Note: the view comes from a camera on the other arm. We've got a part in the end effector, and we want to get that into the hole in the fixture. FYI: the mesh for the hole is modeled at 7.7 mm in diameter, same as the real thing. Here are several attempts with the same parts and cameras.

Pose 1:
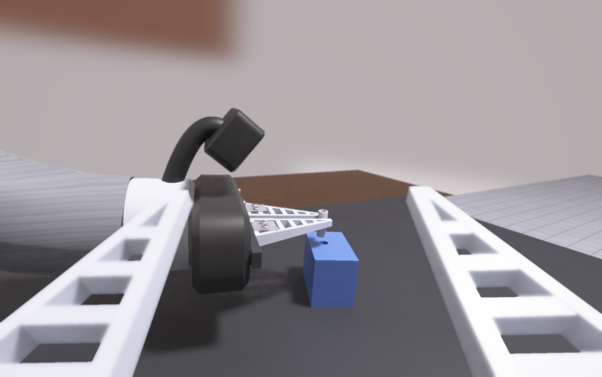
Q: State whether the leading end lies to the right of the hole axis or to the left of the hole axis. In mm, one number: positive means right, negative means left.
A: -2
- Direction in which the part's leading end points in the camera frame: [-0.07, 0.97, 0.23]

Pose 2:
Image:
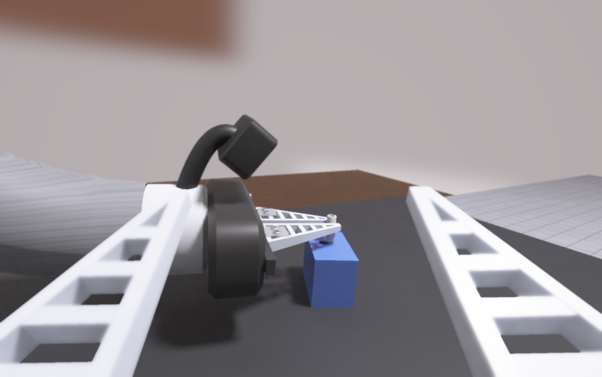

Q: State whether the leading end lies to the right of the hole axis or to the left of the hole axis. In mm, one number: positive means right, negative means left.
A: 5
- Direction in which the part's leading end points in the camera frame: [-0.05, 0.98, 0.19]

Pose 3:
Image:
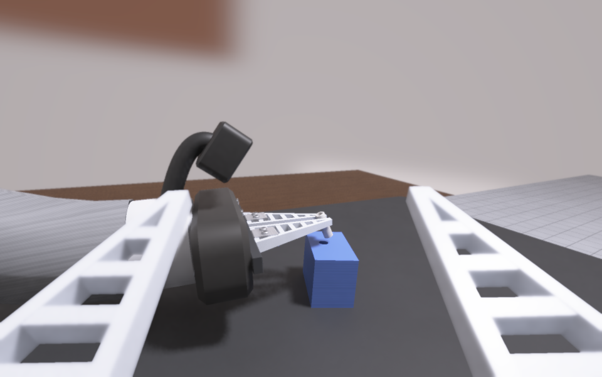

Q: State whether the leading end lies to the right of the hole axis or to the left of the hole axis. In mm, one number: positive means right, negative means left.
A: 4
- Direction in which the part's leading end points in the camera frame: [0.36, 0.88, 0.31]

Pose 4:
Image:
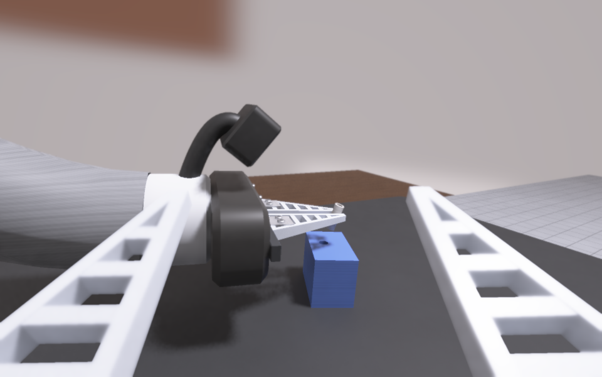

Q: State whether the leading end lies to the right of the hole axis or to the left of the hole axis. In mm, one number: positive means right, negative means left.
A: 4
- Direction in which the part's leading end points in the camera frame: [-0.36, 0.90, 0.24]

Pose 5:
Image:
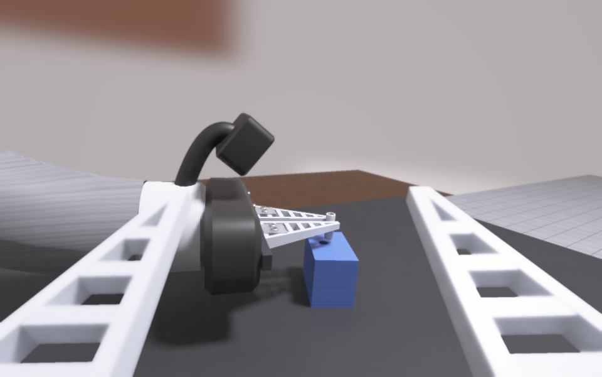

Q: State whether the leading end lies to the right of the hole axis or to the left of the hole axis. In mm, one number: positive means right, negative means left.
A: 4
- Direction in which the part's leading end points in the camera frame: [-0.07, 0.97, 0.25]

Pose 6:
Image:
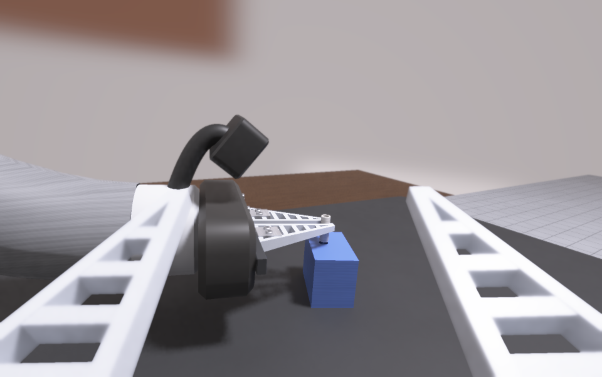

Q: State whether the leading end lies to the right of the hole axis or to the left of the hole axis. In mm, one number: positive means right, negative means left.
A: 0
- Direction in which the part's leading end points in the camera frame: [-0.07, 0.97, 0.23]
